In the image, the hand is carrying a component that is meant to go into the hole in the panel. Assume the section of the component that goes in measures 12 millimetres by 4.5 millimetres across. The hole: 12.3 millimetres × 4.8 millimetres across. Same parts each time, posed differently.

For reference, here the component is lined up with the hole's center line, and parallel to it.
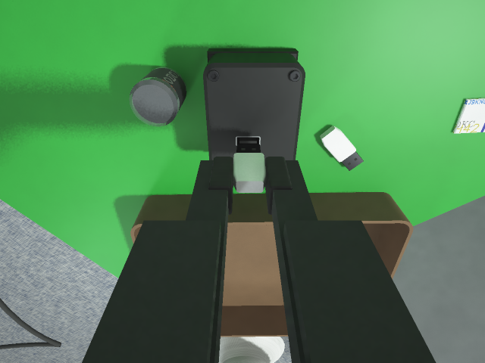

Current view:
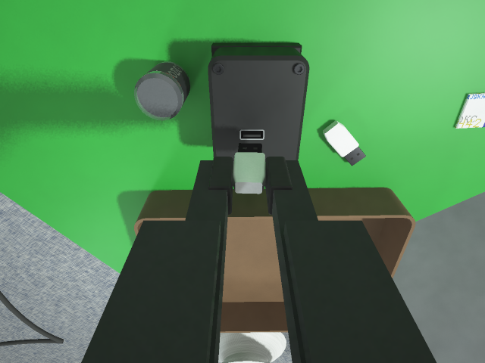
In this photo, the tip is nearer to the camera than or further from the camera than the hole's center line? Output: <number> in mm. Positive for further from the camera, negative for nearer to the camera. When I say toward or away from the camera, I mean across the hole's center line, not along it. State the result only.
1.8
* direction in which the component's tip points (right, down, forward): [0.04, -0.58, 0.81]

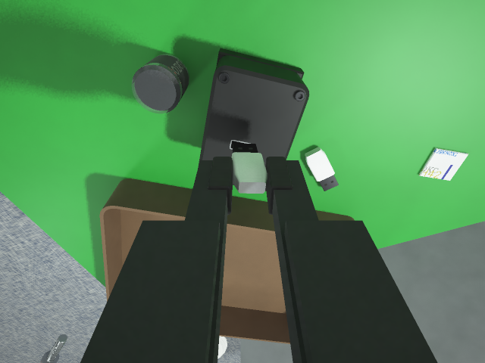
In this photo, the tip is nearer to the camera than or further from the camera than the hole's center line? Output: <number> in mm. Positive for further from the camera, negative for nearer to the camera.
-5.0
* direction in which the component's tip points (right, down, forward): [-0.09, -0.58, 0.81]

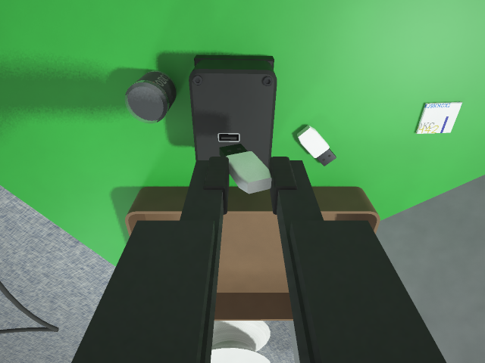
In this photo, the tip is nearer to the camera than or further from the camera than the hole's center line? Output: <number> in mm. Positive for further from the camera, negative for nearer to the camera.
-7.8
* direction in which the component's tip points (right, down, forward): [-0.38, -0.52, 0.77]

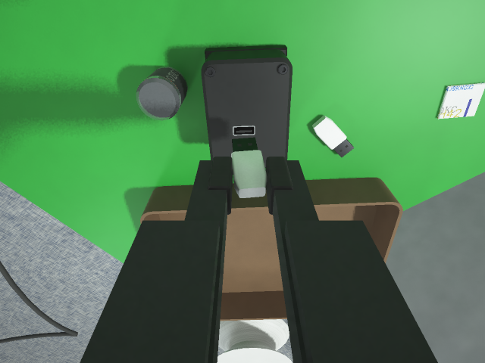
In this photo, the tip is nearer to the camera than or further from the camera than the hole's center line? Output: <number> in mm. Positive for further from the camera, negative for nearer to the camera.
-5.7
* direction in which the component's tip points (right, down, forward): [-0.10, -0.71, 0.70]

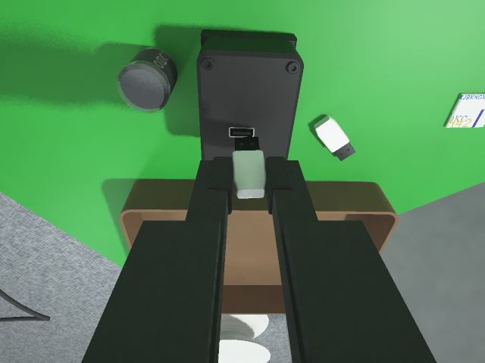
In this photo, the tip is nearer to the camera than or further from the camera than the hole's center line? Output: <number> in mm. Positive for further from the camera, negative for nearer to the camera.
0.2
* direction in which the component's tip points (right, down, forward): [-0.04, -0.74, 0.68]

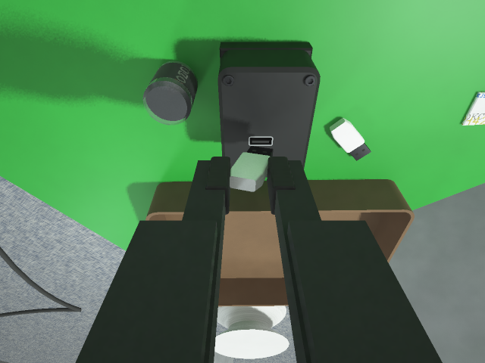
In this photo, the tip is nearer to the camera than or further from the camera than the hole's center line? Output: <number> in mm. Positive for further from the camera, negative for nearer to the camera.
-1.7
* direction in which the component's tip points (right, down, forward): [0.28, -0.47, 0.83]

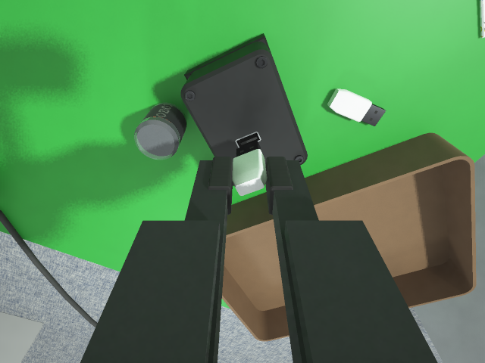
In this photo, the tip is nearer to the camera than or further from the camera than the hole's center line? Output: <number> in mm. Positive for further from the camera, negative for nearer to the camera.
-0.1
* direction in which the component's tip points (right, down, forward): [0.00, -0.55, 0.83]
